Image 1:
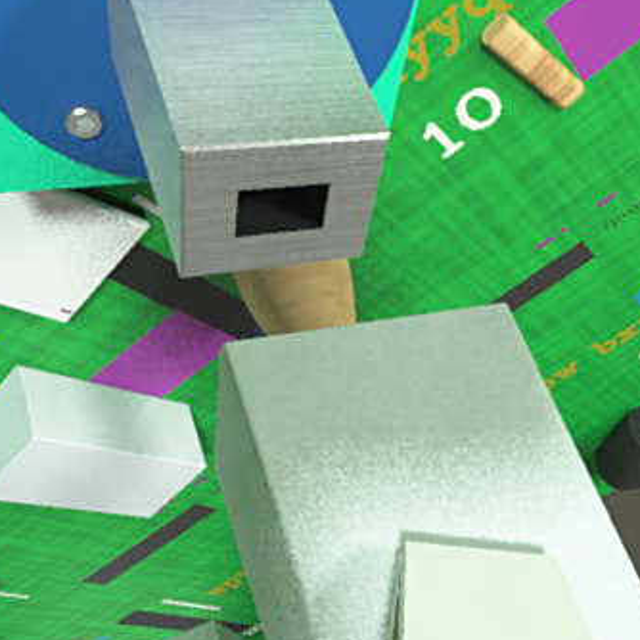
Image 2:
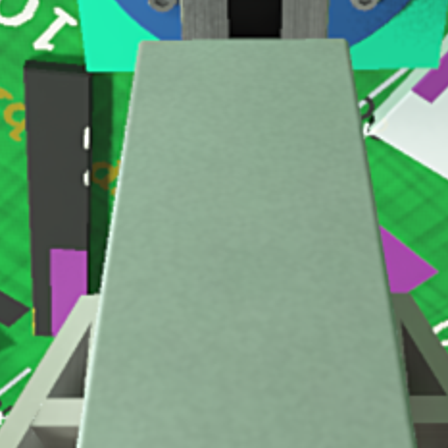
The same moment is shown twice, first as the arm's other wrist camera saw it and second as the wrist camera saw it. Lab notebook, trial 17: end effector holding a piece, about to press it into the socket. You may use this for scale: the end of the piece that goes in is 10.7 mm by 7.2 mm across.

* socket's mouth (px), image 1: (282, 210)
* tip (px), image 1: (334, 335)
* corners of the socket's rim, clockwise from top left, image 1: (237, 190), (330, 182), (322, 228), (234, 237)
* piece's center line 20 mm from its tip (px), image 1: (394, 491)
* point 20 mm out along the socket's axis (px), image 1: (332, 343)
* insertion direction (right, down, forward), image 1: [-0.34, -0.85, 0.40]
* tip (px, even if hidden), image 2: (244, 115)
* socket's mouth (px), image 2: (254, 30)
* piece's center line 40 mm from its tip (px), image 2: (246, 371)
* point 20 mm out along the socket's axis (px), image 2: (257, 114)
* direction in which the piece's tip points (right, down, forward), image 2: [0.00, -0.64, 0.77]
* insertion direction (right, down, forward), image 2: [0.00, -0.64, 0.77]
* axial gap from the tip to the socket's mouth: 20.1 mm
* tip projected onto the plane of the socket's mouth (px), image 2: (243, 30)
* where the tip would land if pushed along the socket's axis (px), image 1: (283, 200)
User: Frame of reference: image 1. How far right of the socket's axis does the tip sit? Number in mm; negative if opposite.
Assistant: 0.5
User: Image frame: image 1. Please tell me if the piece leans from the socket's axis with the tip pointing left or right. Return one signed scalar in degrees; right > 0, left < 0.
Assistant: 0
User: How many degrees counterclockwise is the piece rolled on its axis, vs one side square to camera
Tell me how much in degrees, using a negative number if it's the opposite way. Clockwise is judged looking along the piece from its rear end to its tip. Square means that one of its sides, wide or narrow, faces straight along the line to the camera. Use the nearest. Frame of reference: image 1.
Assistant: -20
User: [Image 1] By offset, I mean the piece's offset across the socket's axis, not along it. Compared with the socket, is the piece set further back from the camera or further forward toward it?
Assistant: Further forward
